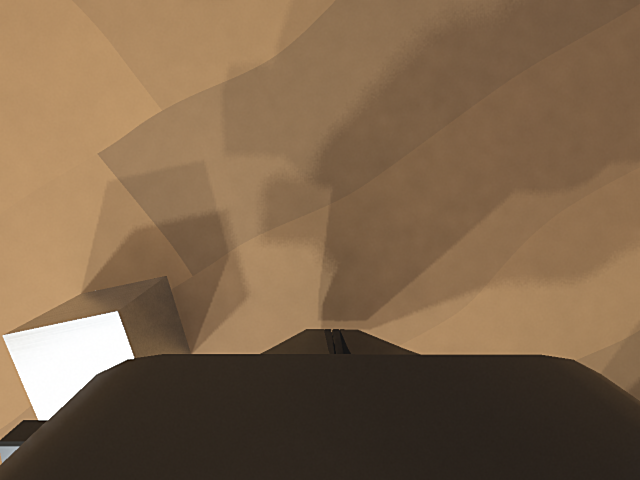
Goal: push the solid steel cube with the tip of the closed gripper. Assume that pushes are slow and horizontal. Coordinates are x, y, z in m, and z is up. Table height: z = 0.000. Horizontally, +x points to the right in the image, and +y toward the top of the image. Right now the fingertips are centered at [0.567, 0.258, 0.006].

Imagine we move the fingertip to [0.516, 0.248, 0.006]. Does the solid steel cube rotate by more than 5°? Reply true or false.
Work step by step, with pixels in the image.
The push goes from [331, 340] to [170, 370].
In the image, it goes mostly left.
The center of mass is at [112, 346]. Projected to the push's height, it's at [127, 333].
The push's line passes below the center of mass.
Pushing left, below the center of mass, turns it clockwise.
Answer: true
